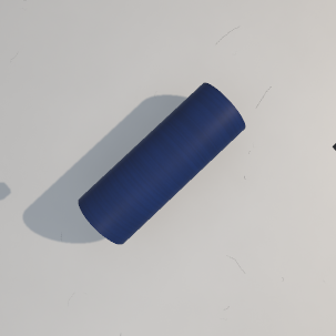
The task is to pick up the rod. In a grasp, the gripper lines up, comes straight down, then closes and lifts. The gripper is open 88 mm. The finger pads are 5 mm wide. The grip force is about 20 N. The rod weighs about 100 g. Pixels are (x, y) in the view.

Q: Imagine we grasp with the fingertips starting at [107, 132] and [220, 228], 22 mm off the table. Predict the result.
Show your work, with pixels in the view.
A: Way in: clear.
The fingers overlap it by 16 mm from their tips.
Width at the pads: 36 mm
Once gripped, the pads press on it about 10° from head-on.
Weight: about 100 g
Center of mass: [163, 163], 8 mm horizontally from the middle of where it's gripped
The pads can hold that.
Answer: It's held firmly, and lifts cleanly.
